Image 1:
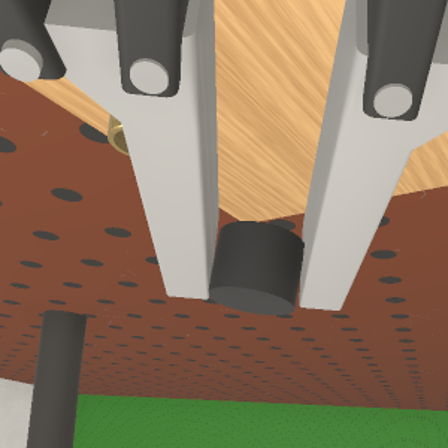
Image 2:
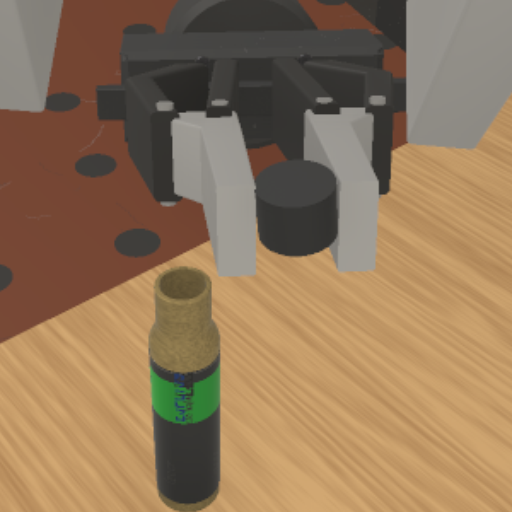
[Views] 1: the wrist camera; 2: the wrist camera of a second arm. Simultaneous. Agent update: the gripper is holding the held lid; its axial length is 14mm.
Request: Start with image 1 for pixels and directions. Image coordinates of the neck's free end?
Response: (141, 144)
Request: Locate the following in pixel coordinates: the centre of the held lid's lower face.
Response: (262, 239)
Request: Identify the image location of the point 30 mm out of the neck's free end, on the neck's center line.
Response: (125, 281)
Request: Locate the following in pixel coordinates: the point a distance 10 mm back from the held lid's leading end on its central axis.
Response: (254, 283)
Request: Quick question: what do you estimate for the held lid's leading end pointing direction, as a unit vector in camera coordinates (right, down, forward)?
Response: [0.17, -0.97, 0.18]
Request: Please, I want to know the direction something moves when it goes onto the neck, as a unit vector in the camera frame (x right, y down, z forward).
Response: [0.07, -0.98, 0.16]
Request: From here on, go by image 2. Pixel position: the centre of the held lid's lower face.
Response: (298, 232)
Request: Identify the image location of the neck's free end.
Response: (182, 284)
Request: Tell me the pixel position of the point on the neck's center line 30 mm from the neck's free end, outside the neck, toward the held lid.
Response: (179, 182)
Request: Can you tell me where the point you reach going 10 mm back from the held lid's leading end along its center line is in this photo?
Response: (295, 197)
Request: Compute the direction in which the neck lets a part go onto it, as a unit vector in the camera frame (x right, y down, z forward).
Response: [-0.02, 0.80, 0.60]
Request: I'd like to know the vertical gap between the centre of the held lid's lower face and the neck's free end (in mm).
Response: 17.4 mm
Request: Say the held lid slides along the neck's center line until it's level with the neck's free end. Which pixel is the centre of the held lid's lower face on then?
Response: (294, 288)
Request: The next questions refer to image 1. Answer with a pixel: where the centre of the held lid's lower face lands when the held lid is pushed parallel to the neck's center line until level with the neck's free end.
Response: (268, 163)
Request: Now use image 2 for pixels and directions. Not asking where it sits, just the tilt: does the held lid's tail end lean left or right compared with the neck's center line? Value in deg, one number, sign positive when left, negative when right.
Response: 6
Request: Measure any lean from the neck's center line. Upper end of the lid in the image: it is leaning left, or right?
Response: left
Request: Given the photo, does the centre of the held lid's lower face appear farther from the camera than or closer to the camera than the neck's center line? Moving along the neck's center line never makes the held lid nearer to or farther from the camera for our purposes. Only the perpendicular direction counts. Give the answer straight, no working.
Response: closer
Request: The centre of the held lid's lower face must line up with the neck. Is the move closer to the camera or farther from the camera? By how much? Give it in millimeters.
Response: farther, 1.0 mm
